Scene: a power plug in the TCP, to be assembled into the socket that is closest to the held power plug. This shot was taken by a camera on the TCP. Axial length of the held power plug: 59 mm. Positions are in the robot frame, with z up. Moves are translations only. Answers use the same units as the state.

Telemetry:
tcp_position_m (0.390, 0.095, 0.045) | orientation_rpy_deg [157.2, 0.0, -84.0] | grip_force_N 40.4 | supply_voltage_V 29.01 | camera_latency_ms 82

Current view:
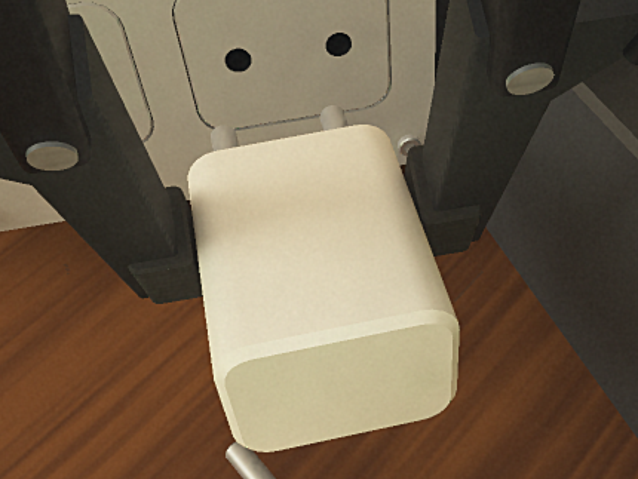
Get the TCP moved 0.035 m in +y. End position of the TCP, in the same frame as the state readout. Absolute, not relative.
(0.390, 0.130, 0.045)
